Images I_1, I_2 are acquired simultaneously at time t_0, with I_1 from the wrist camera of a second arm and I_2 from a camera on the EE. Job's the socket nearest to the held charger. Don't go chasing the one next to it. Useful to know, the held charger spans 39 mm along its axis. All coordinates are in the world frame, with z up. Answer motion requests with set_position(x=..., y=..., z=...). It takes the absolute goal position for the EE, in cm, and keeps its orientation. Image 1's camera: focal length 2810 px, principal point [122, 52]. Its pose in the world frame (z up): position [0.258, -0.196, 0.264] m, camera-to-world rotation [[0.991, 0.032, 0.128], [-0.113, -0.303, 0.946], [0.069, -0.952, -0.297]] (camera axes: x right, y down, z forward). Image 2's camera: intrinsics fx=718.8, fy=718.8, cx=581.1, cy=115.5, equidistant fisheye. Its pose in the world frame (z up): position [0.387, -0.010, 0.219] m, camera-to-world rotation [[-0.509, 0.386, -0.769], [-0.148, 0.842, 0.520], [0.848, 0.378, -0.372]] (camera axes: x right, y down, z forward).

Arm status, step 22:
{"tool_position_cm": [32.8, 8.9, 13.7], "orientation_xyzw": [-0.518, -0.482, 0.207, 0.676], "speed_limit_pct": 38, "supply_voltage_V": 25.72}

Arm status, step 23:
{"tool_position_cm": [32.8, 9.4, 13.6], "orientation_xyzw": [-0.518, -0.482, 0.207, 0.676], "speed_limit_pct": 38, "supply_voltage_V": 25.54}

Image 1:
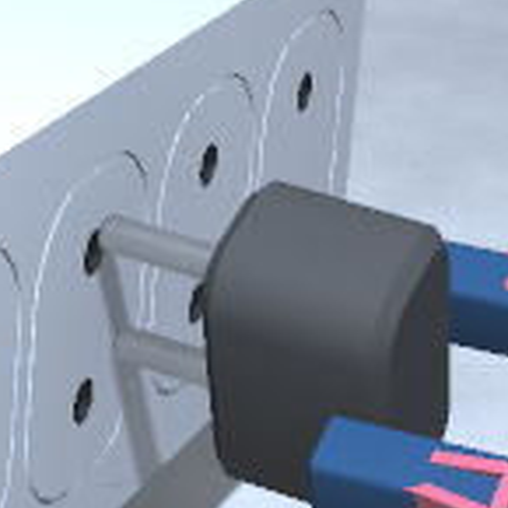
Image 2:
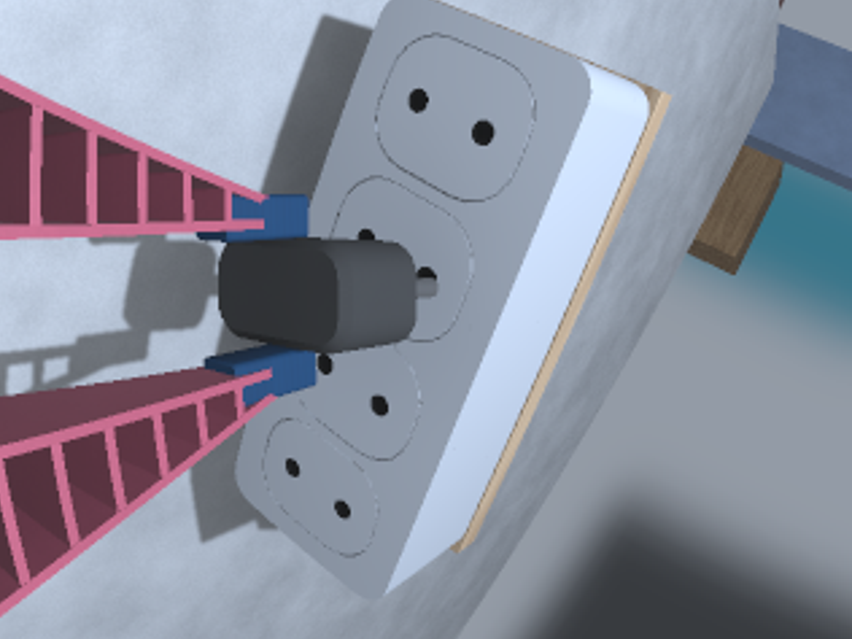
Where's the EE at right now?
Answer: [32.8, 9.4, 13.6]
